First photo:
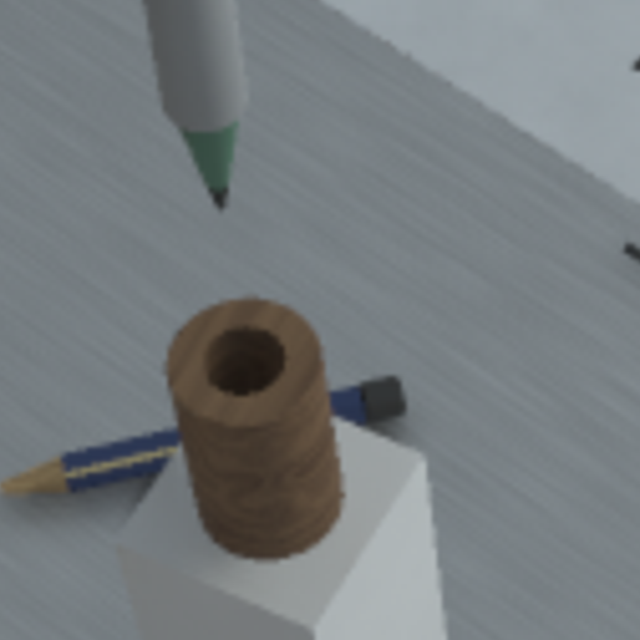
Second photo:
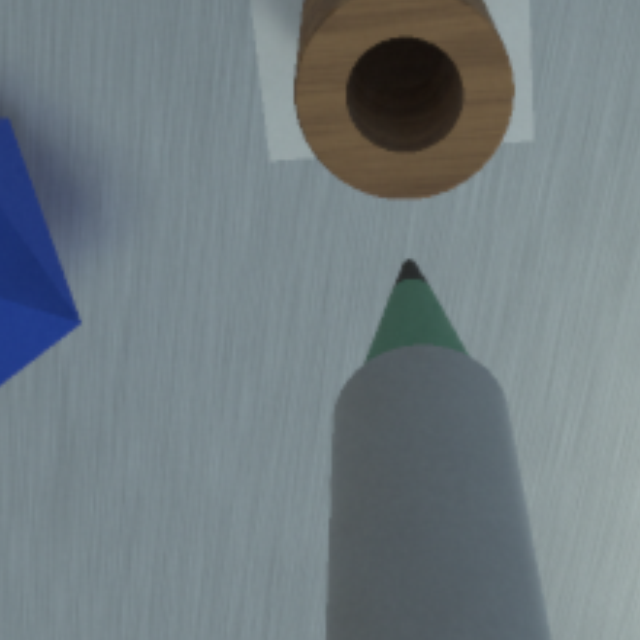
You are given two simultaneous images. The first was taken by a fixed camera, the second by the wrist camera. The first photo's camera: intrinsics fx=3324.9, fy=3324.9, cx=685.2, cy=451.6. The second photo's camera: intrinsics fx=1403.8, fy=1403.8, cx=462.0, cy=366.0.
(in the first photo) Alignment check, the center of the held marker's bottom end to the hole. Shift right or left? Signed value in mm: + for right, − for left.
-1.3
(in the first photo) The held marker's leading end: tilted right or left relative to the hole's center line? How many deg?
1° left
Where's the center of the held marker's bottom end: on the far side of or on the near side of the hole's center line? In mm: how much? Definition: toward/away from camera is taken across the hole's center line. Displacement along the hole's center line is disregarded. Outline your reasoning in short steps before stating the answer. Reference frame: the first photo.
The first photo: leading end at (221, 206), hole at (243, 360)
The second photo: leading end at (409, 265), hole at (404, 95)
Let g be the gap along the axis, d the offset away from the first photo's camera, and s the offset to the right in the first photo
s ≈ 1.3 mm
In the first photo it looks 26.9 mm out along the axis: 0.57 g + 0.82 d = 26.9
In the second photo it looks 16.6 mm out along the axis: 0.26 g - 0.54 d + 0.8 s = 16.6
Solving: g = 52.4 mm, d = -3.6 mm
Answer: 3.6 mm to the near side
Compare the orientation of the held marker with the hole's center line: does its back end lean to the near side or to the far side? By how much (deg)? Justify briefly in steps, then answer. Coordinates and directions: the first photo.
If it were straight, the held marker would be seen about 38° from end-on
It's seen about 36° from end-on
Its back end leans 38 - 36 = 2° to the near side, so its leading end points to the far side
Answer: 2° to the near side
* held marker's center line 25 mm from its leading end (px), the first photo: (207, 120)
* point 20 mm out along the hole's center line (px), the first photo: (231, 298)
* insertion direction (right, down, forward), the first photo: [0.00, 0.54, 0.84]
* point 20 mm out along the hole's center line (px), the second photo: (412, 139)
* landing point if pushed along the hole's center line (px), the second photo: (391, 120)
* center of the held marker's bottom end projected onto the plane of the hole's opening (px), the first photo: (253, 374)
